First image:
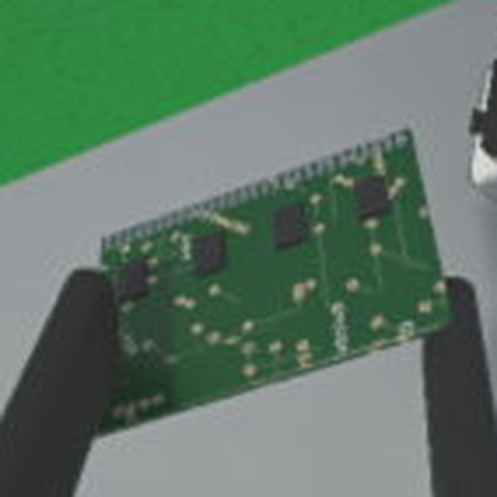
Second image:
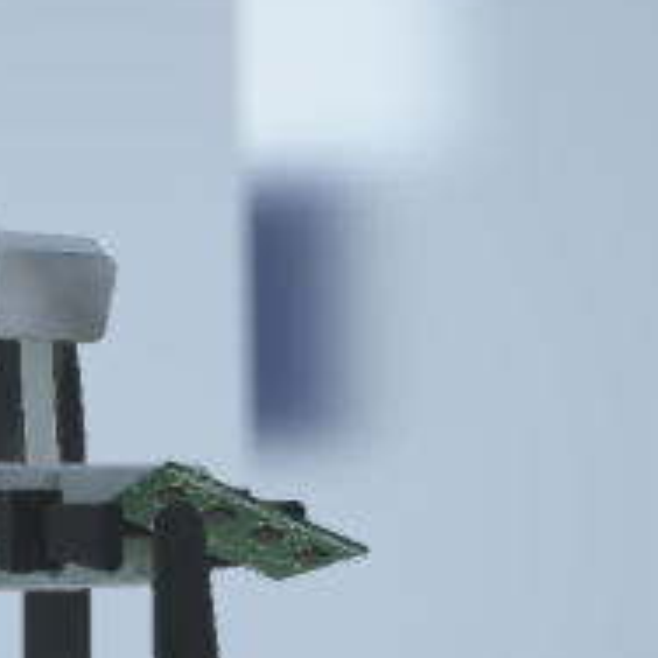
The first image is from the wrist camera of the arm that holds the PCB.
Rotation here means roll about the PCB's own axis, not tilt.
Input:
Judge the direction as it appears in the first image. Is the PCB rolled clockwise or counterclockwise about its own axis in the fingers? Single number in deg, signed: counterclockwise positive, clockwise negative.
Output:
21.4
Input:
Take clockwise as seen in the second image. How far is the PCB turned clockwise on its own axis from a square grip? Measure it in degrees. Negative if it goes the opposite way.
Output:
21.4
